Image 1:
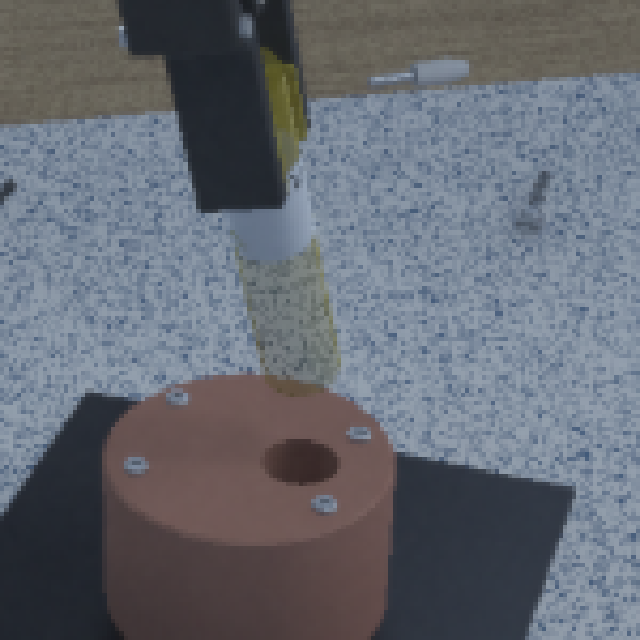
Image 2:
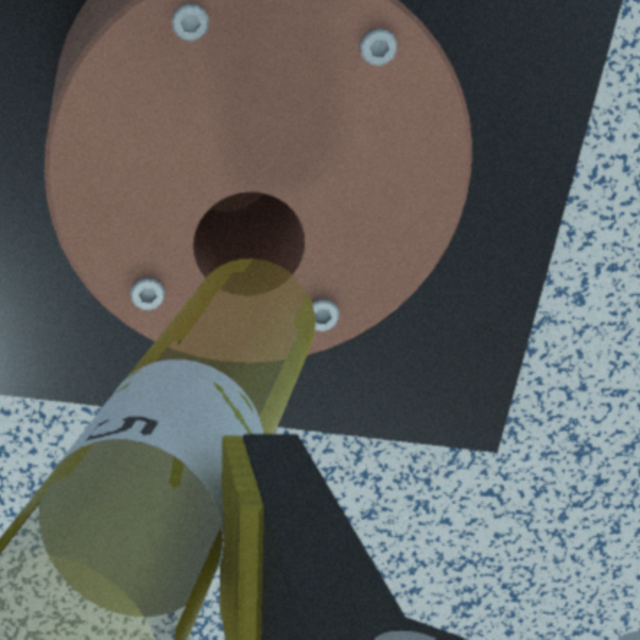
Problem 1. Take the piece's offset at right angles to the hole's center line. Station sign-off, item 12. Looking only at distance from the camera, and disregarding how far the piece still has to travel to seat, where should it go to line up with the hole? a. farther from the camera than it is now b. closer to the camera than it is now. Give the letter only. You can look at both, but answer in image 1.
a
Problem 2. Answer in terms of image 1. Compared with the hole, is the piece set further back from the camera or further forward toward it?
Further forward
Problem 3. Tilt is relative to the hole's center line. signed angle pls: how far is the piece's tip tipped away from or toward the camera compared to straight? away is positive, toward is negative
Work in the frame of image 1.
+16°
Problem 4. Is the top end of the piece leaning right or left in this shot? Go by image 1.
Left.
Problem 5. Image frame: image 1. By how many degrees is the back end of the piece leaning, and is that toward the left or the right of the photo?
9°, toward the left.
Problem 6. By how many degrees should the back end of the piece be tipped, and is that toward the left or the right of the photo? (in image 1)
9°, toward the right.
